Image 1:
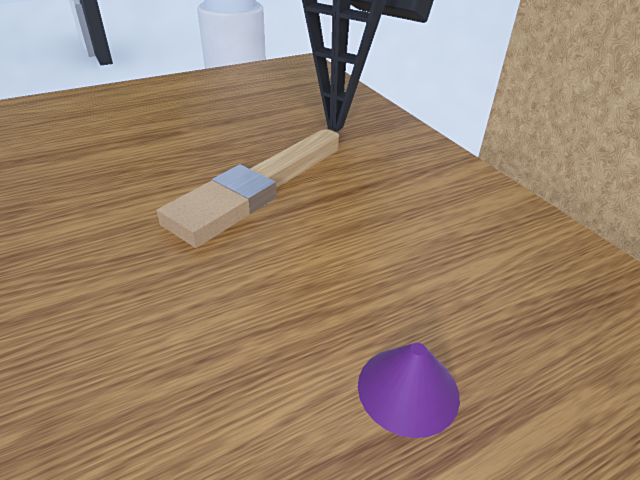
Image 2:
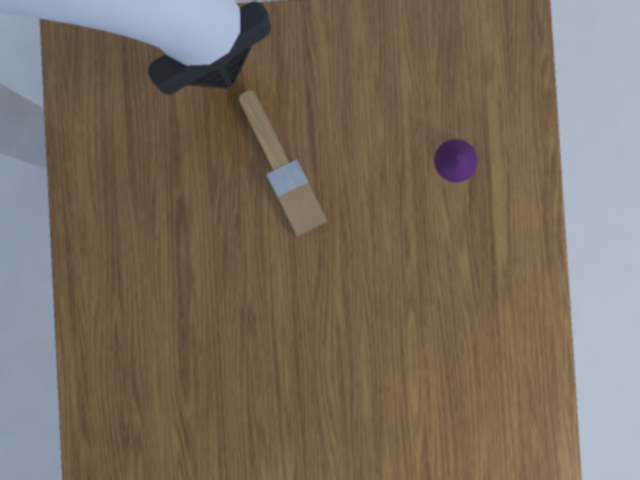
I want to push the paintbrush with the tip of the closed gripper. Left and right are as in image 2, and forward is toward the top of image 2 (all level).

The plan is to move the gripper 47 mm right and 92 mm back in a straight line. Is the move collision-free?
No
